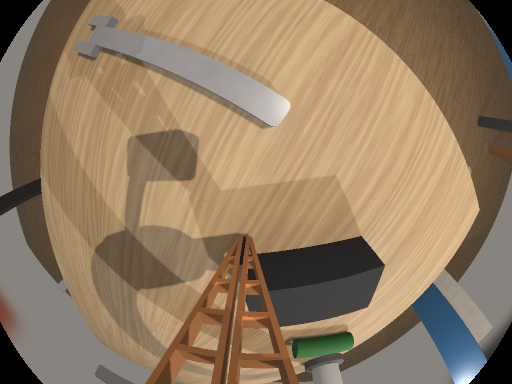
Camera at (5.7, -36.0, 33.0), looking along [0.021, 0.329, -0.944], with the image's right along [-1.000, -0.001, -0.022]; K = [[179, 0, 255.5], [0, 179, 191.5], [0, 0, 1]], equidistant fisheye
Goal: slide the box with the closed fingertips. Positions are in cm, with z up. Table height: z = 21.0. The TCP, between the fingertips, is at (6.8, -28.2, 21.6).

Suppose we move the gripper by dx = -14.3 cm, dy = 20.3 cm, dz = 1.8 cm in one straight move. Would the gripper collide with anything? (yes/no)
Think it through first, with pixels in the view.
Path of the gripper's tip: (244, 239) to (342, 344)
Height above the table: 0.6 cm to 2.3 cm
After 1.6 cm, a finger hits the box at (274, 290).
Answer: yes
